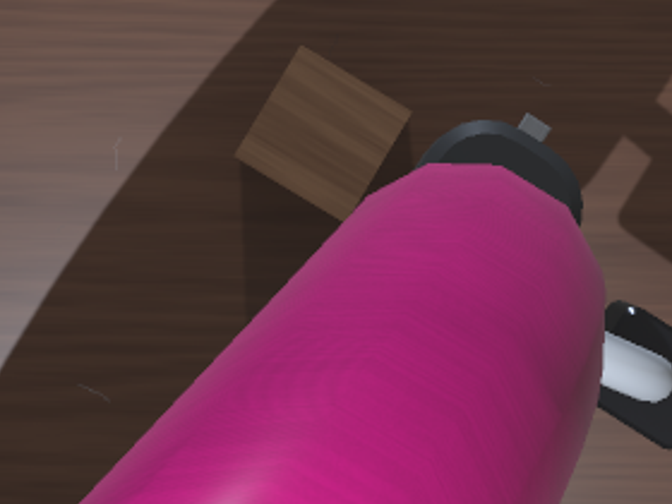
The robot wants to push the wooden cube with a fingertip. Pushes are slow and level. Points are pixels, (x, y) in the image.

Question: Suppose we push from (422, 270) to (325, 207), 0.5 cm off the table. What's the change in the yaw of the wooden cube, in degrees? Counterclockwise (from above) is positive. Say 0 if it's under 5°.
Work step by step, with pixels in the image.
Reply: In the image, it goes mostly left.
The center of mass is at (323, 136).
The push's line passes below the center of mass.
Pushing left, below the center of mass, turns it clockwise.
Answer: -16
